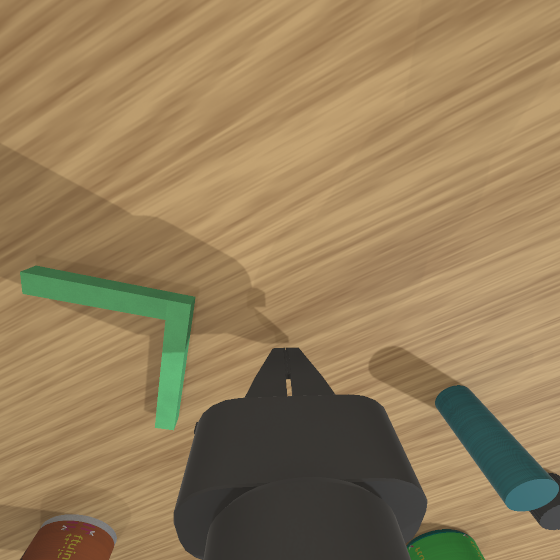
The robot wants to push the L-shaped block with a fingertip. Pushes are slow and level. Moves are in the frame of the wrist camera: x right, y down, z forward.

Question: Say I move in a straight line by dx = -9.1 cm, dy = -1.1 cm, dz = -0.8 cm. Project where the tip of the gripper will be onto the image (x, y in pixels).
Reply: [152, 337]

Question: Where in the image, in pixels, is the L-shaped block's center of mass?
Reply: [145, 337]

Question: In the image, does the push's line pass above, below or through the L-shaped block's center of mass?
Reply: Through it

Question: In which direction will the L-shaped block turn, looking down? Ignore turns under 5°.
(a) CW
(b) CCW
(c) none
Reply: c
